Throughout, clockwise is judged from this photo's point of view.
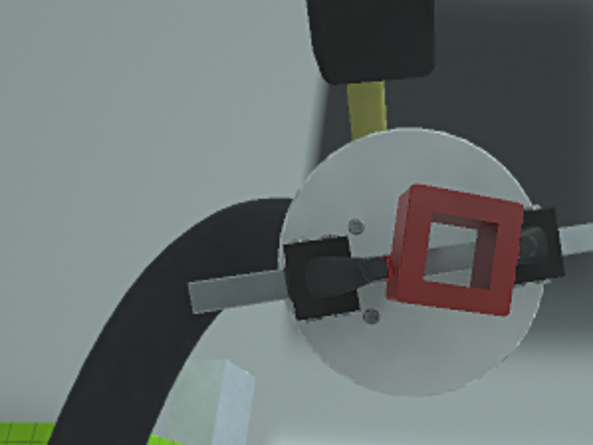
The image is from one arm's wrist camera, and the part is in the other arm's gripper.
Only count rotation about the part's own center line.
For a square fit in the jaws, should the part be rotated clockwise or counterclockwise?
counterclockwise
